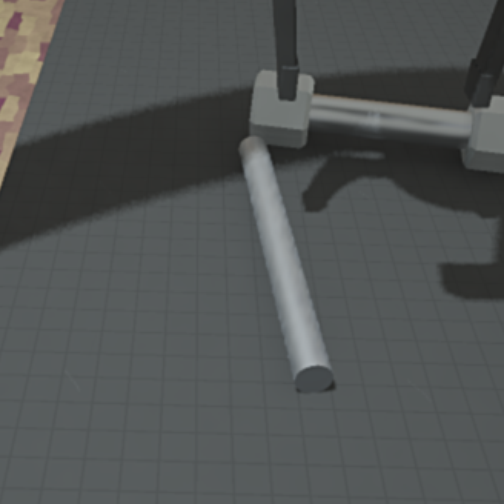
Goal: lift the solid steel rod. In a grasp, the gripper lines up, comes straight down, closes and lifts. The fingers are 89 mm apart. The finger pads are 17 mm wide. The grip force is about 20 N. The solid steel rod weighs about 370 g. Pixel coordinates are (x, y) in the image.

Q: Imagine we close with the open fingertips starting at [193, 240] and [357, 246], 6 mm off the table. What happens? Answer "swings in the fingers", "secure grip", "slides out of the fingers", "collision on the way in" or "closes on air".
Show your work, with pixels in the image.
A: Way in: clear.
The fingers overlap it by 12 mm from their tips.
Width at the pads: 18 mm
Once gripped, the pads press on it head-on.
Weight: about 370 g
Center of mass: [278, 243], 4 mm horizontally from the middle of where it's gripped
The pads can hold that.
Answer: secure grip
